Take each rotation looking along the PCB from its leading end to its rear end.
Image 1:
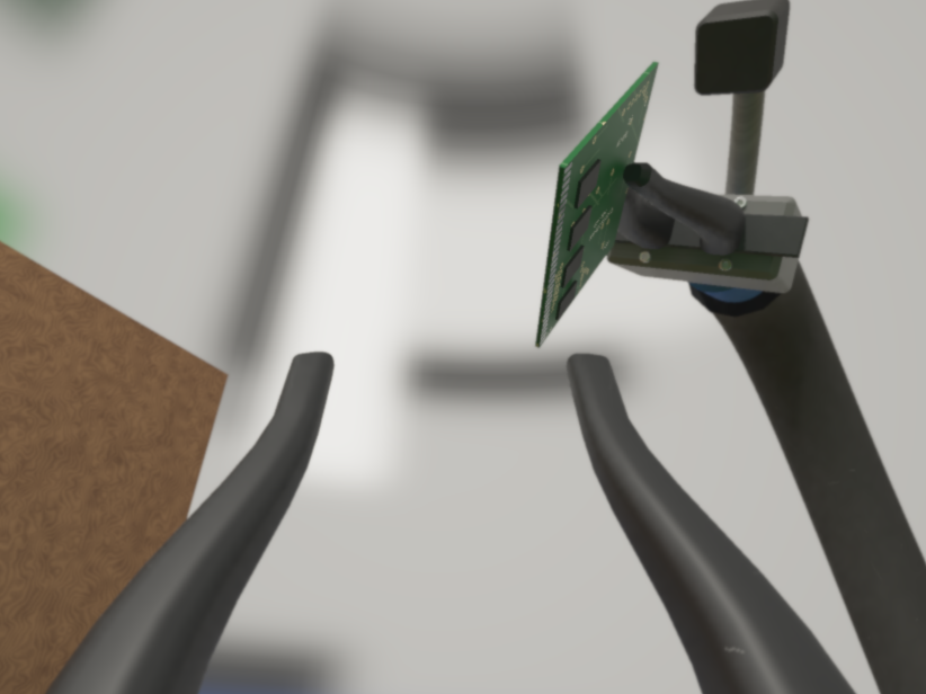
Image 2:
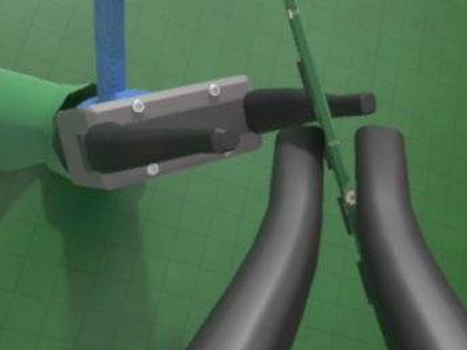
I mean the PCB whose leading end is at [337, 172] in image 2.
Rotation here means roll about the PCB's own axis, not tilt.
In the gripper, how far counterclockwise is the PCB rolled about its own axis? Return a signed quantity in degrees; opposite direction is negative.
-17
